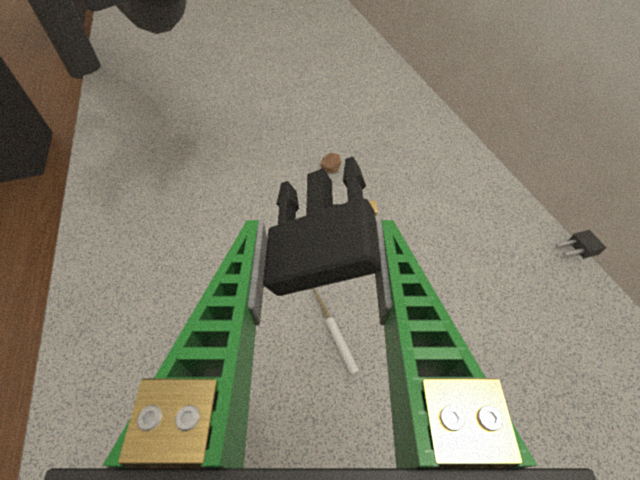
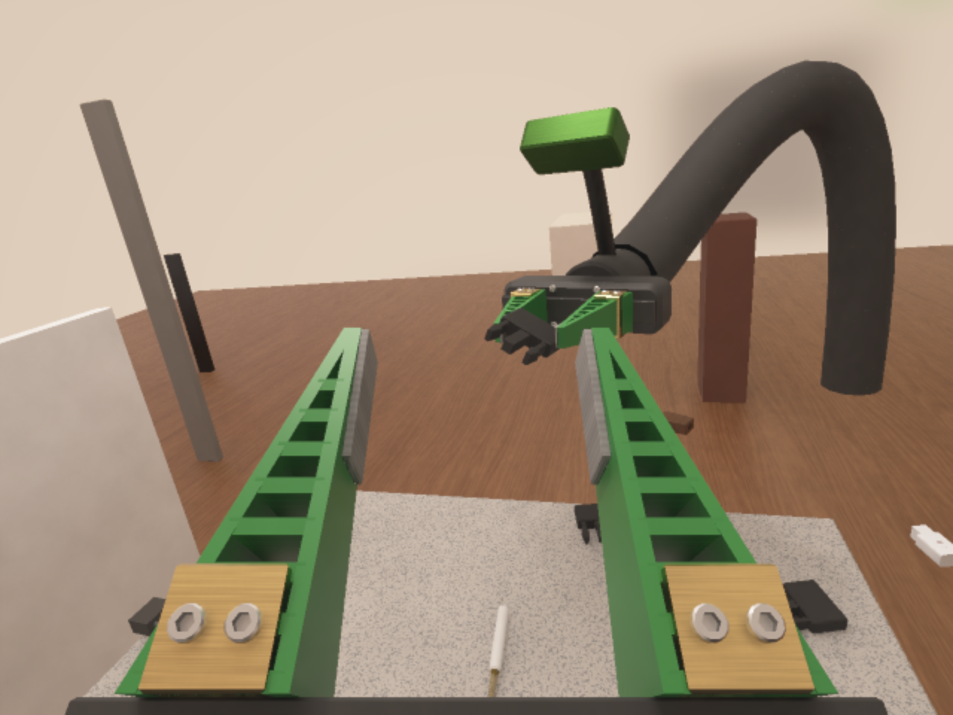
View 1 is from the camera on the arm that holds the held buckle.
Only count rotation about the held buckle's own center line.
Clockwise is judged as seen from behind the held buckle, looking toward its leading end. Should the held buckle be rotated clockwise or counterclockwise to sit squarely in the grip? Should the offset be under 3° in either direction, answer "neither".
clockwise
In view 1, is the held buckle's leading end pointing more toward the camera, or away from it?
away
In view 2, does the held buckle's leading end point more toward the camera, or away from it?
toward
